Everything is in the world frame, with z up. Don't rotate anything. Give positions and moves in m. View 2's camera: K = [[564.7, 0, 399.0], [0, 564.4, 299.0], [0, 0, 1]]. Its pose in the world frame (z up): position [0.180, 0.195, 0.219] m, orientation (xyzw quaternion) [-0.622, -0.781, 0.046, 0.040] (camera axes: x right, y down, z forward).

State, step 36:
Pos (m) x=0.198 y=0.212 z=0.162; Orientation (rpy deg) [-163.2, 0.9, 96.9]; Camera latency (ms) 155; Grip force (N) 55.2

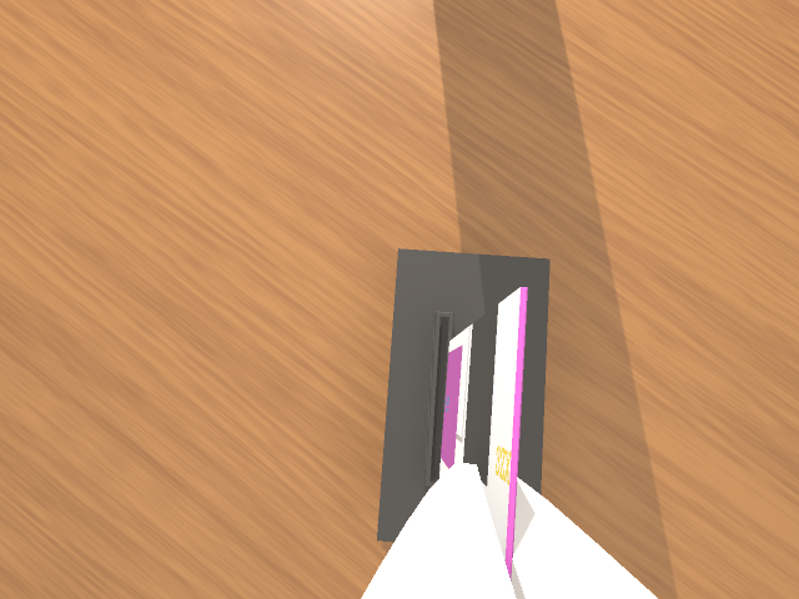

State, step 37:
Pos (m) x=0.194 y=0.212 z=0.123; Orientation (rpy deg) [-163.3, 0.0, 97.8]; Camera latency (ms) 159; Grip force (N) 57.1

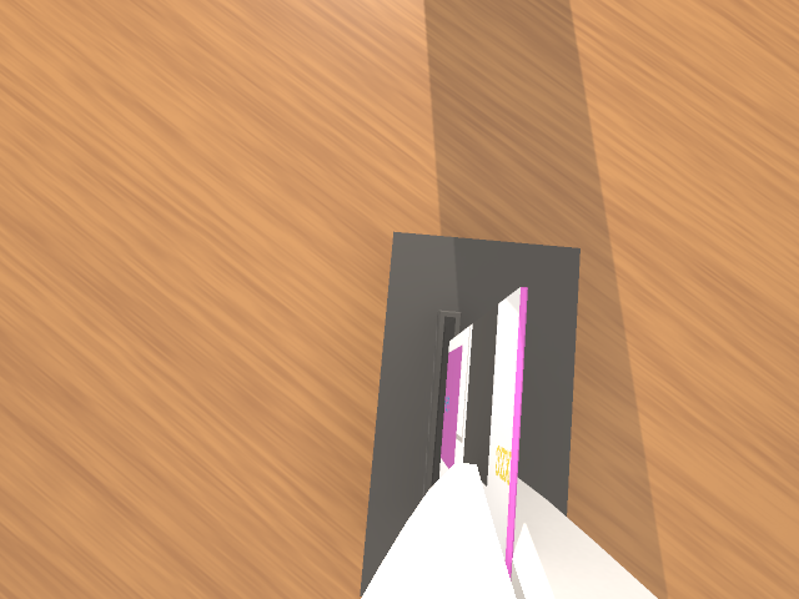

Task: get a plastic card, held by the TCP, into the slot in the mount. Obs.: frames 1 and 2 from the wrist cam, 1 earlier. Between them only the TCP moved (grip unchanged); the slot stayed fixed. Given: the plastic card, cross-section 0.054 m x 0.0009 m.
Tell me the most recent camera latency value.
159 ms

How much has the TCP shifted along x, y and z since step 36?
x=-0.004 y=0.000 z=-0.039

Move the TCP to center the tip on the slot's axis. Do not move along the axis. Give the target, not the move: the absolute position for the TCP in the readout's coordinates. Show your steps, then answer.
Now at x=0.194 y=0.212 z=0.123
Move by x=-0.006 y=-0.001 z=0.000
x: 0.194 - 0.006 = 0.188
y: 0.212 - 0.001 = 0.211
z: 0.123 + 0.000 = 0.123
=> x=0.188 y=0.211 z=0.123
